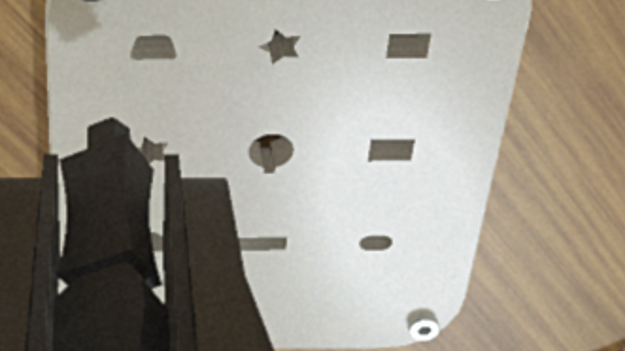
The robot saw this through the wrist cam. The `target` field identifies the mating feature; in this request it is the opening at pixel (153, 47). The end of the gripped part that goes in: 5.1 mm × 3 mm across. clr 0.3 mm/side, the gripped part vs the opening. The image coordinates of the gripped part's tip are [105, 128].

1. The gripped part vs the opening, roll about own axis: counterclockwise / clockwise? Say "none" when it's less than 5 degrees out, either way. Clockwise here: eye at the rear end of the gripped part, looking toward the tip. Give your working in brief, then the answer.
Across its tip, its midline runs from [86, 136] to [125, 121]
Matched to the opening, that would run from [83, 128] to [127, 128]
So it's rolled about 28° counterclockwise
=> counterclockwise
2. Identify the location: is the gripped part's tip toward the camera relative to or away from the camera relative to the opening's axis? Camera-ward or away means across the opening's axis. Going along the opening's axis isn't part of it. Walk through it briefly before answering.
Tip at [105, 128], opening at [153, 47]
Gap along the axis ≈ 8.3 mm
Pushed straight in, it lands at [105, 83]
Its miss has a component of 33.5 px away from the camera
Scale that way ≈ 6.65 px/mm
Offset = 33.5 / 6.65 = 5.0 mm
=> away
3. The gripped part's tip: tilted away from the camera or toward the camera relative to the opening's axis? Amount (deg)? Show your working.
If it were straight, the gripped part would be seen about 41° from end-on
It's seen about 47° from end-on
Its rear end leans 47 - 41 = 6° away from the camera, so its tip points toward the camera
=> 6 degrees toward
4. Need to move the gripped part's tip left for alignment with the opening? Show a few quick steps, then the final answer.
Tip at [105, 128], opening at [153, 47]
Gap along the axis ≈ 8.3 mm
Pushed straight in, it lands at [105, 83]
Its miss has a component of 49.4 px left
Scale that way ≈ 8.34 px/mm
Offset = 49.4 / 8.34 = 5.9 mm
=> no
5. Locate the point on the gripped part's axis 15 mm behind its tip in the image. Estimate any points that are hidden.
[108, 234]
